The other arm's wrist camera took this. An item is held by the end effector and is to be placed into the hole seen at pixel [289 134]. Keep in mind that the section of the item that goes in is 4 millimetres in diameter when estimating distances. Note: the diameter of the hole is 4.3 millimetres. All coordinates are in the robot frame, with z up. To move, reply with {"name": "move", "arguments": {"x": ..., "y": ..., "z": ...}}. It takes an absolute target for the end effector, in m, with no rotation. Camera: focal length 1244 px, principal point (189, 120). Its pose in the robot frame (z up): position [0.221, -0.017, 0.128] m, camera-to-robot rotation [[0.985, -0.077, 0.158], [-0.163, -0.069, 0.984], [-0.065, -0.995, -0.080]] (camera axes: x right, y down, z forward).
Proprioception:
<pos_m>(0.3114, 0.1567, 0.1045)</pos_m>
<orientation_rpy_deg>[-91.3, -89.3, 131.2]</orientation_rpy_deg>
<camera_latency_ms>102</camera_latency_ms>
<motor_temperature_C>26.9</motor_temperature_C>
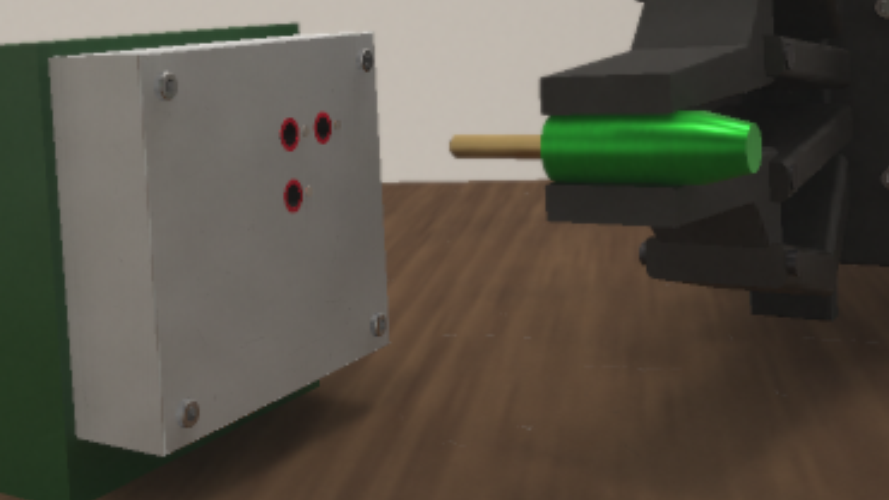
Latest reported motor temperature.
26.9 C

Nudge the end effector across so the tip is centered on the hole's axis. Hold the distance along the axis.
{"name": "move", "arguments": {"x": 0.3088, "y": 0.1543, "z": 0.1067}}
